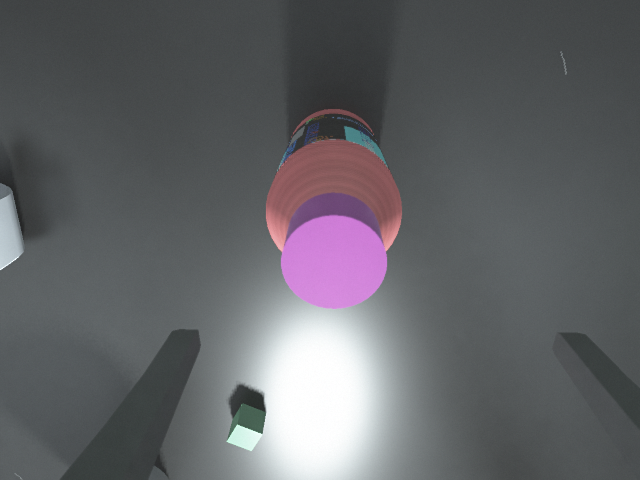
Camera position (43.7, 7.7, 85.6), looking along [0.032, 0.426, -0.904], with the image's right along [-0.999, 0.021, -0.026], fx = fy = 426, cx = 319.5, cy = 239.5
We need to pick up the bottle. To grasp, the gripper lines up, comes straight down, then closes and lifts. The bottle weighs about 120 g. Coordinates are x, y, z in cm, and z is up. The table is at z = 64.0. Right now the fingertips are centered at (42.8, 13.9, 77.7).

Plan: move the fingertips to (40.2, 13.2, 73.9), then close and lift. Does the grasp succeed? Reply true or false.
false

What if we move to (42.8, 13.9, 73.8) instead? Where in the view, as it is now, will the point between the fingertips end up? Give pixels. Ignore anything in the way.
(363, 259)

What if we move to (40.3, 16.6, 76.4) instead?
(455, 387)
